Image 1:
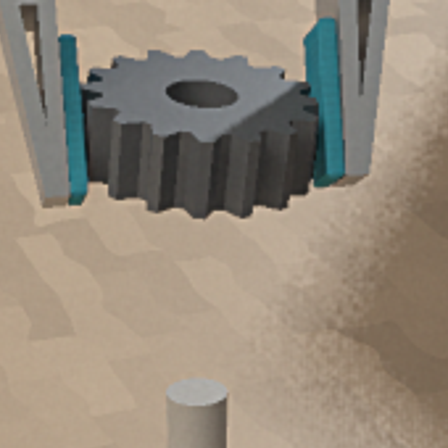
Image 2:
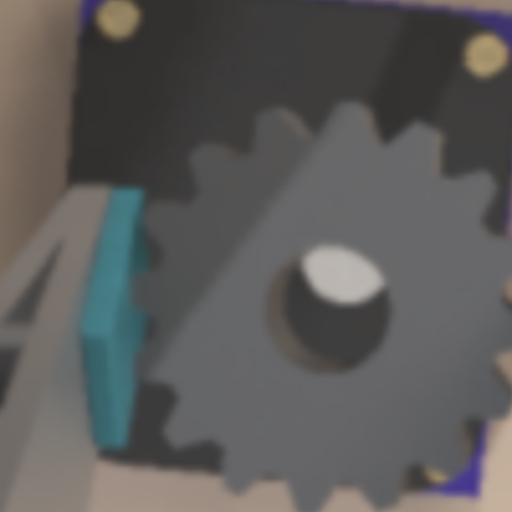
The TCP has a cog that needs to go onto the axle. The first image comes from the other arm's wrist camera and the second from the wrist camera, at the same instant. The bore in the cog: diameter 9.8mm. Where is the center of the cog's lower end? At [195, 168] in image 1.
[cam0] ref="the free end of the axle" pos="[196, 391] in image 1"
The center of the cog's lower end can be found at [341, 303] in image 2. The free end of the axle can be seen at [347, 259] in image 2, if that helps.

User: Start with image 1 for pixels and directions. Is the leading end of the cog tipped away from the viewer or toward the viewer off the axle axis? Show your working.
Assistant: Leading end at [195, 168]
10 mm back along its center line: [201, 95]
If it were straight, that would be at [194, 94]
The difference has a component of 1.1 px toward the viewer
At about 2.54 px/mm, that's 1.1 / 2.54 = 0.4 mm
Its tail end leans asin(0.4 / 10) = 2° that way, so its leading end points away from the viewer
Answer: Away
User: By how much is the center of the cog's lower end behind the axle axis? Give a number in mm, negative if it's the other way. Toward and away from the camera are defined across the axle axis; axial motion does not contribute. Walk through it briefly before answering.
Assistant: Leading end at [195, 168], axle at [196, 391]
Gap along the axis ≈ 32.7 mm
Pushed straight on, it lands at [196, 389]
Its miss has a component of 2.4 px away from the viewer
Scale that way ≈ 3.13 px/mm
Offset = 2.4 / 3.13 = 0.8 mm
Answer: +0.8
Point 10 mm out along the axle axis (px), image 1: [196, 327]
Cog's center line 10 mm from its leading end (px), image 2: [327, 311]
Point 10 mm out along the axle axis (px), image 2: [345, 268]
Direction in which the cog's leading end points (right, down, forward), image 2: [0.10, -0.06, 0.99]
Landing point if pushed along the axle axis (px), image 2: [347, 266]
